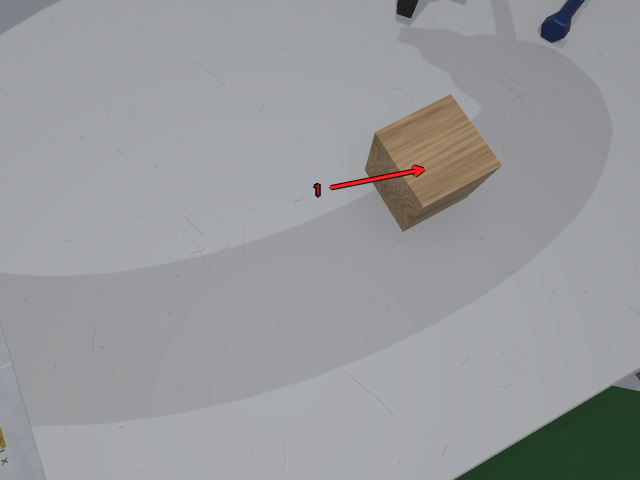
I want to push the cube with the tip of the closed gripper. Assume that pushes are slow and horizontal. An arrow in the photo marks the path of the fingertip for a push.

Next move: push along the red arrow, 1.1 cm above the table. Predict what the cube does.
It slides, and turns clockwise by about 25° (seen from above).
